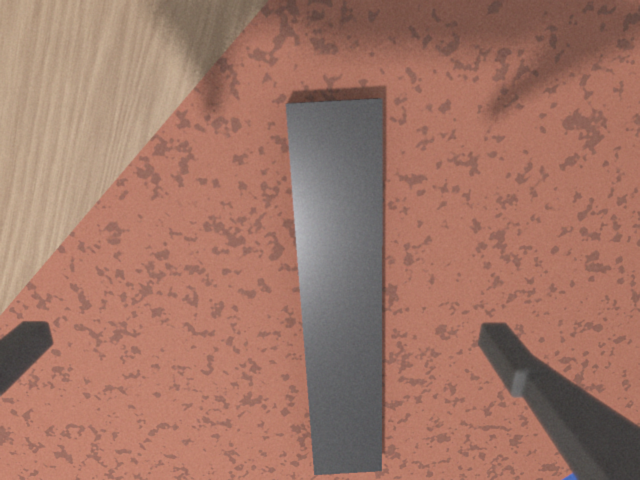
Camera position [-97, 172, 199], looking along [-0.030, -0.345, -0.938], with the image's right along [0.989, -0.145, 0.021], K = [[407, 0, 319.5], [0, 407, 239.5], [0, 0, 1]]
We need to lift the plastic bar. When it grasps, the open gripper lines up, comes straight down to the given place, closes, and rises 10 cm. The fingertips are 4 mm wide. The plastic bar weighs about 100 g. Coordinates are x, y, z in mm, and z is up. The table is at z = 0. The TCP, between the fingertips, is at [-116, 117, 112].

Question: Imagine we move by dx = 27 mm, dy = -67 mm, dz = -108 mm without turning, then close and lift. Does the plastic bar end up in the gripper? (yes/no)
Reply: yes
